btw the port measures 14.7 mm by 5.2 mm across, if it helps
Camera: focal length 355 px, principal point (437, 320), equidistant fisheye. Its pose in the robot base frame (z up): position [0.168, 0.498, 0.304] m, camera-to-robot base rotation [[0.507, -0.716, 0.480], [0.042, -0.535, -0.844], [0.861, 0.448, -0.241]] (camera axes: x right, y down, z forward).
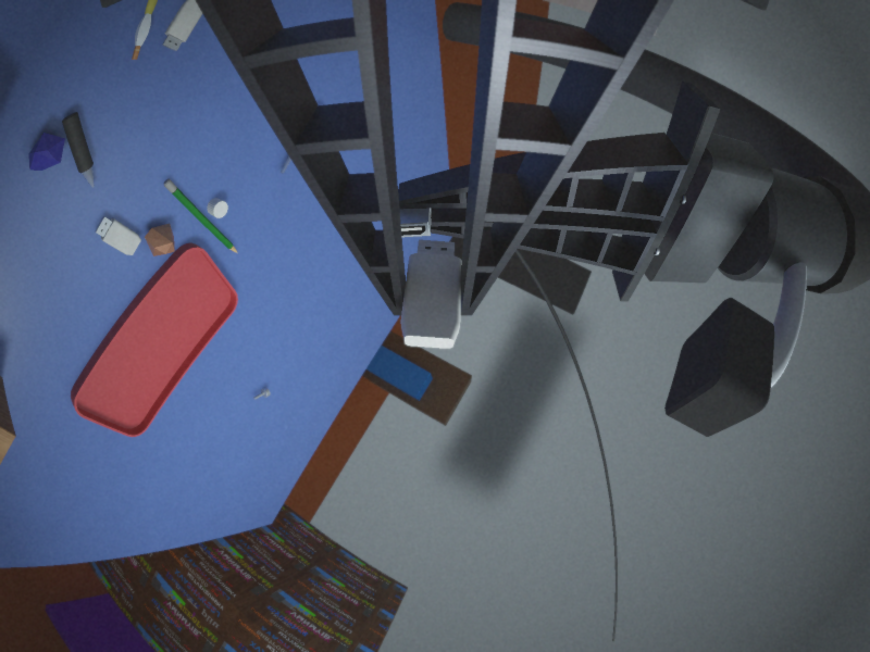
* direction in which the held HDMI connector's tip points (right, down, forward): [0.05, -0.86, 0.51]
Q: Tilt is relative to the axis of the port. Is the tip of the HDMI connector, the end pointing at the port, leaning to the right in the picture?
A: Yes
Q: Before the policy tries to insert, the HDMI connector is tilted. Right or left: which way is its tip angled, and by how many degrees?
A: Right, 2 degrees
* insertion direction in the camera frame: [0.02, -0.86, 0.51]
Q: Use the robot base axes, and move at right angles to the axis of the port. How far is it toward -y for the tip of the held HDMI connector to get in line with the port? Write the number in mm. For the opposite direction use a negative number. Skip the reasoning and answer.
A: 1.5
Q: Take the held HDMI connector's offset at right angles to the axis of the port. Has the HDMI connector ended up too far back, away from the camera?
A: No
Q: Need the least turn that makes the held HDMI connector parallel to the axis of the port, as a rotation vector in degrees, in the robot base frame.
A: [0, 2, 0]
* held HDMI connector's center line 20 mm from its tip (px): (433, 284)
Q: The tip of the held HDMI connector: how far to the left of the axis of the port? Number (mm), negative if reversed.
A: -11.7
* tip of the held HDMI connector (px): (436, 244)
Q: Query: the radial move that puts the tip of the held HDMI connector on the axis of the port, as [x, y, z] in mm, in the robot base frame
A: [-5.7, -1.5, -10.2]
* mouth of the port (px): (408, 230)
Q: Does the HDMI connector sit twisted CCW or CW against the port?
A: It sits twisted 9° CW.
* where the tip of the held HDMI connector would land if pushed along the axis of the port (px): (436, 229)
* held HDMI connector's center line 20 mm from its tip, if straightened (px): (435, 284)
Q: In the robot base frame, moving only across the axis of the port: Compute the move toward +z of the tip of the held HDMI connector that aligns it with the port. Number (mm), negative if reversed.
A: -10.2
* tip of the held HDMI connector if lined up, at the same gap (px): (406, 245)
